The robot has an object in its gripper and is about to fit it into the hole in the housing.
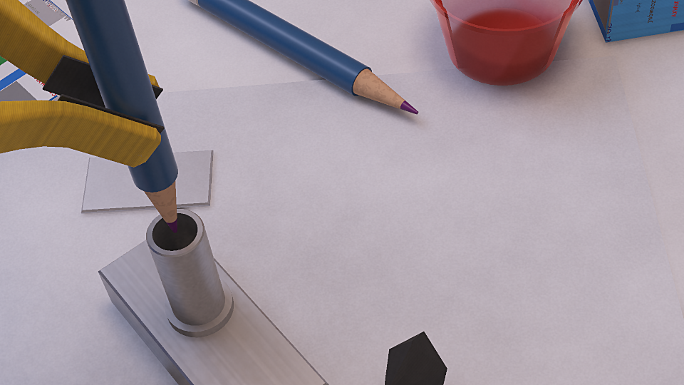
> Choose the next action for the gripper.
It's lined up and straight, so slide it straight in.
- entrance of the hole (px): (174, 231)
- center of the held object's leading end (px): (175, 231)
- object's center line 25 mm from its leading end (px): (154, 171)
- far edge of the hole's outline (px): (169, 214)
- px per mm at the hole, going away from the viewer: 3.1
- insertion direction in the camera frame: [0.07, 0.60, 0.80]

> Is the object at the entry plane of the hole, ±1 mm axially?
yes
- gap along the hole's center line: 0.2 mm
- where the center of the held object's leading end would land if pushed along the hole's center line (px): (175, 231)
